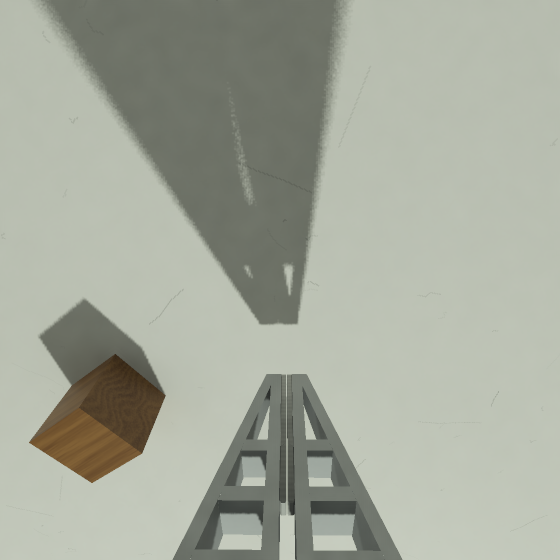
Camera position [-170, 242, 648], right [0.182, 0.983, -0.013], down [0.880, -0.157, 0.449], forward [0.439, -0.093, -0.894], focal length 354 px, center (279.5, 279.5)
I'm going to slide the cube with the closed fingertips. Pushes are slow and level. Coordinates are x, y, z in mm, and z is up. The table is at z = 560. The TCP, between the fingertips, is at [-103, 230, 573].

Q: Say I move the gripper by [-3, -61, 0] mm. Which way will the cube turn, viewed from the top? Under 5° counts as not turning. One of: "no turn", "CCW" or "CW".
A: CCW

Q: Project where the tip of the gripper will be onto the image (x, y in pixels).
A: [76, 398]

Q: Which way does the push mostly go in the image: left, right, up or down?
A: left
